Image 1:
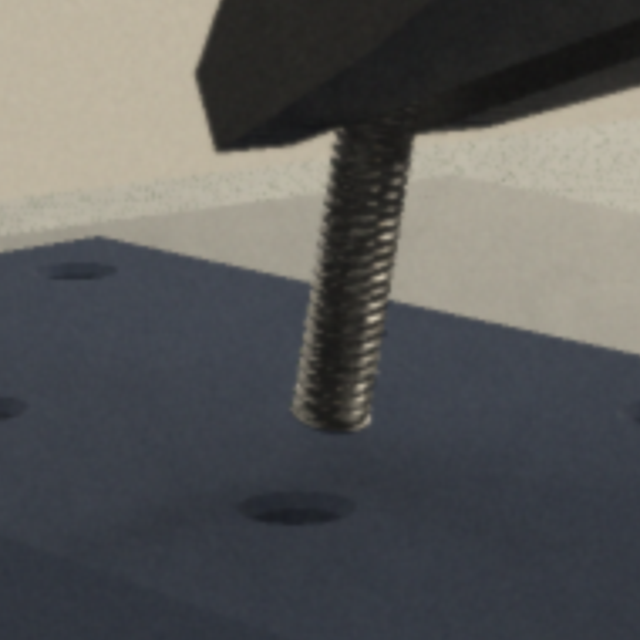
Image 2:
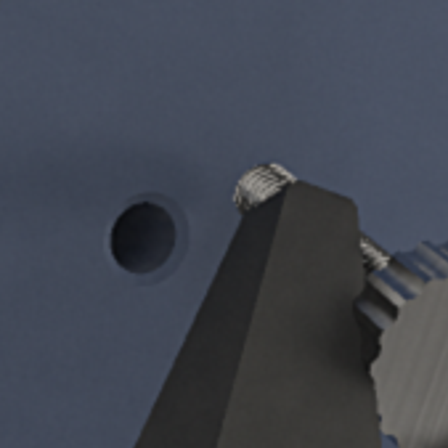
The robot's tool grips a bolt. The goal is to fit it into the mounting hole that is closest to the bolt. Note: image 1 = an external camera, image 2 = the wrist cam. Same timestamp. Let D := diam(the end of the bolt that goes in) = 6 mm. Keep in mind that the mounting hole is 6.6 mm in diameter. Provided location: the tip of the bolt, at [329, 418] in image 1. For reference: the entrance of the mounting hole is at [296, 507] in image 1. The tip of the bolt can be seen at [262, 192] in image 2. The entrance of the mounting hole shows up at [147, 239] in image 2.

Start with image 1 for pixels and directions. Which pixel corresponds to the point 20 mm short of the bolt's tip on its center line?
[370, 162]
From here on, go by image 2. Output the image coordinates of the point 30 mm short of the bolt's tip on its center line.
[411, 322]
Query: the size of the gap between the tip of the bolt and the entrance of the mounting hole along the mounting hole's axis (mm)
3.7 mm
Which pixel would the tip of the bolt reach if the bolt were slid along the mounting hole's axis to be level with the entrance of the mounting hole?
[245, 188]
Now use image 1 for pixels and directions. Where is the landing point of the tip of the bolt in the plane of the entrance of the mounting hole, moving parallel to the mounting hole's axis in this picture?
[330, 467]
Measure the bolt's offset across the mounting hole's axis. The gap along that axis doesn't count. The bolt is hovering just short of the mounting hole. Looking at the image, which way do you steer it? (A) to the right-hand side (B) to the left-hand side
B
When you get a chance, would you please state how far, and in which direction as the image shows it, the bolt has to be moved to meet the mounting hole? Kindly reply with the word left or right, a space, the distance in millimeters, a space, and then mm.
left 2.5 mm
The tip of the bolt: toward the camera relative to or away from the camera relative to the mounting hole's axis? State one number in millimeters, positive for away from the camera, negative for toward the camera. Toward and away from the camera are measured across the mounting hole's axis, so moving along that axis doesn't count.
10.5
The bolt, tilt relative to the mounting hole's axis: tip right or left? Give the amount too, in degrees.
Left, 9°
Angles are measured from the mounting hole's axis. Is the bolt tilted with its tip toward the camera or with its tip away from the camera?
It's tilted 11° with its tip away from the camera.
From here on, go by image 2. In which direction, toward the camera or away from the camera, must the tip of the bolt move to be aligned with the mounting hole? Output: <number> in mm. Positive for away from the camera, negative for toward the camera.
-8.6
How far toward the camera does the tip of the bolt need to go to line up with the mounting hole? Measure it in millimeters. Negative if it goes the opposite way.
8.6
